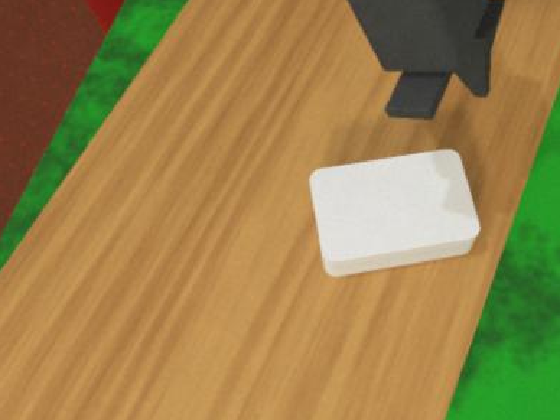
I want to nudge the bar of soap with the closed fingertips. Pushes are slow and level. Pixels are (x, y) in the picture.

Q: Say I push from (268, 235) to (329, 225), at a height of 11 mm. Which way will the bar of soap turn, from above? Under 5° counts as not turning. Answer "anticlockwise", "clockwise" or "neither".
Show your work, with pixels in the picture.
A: In the picture, it goes mostly right.
The center of mass is at (392, 212).
The push's line passes through the center of mass.
Pushing right, through the center of mass, slides it with almost no turn.
Answer: neither
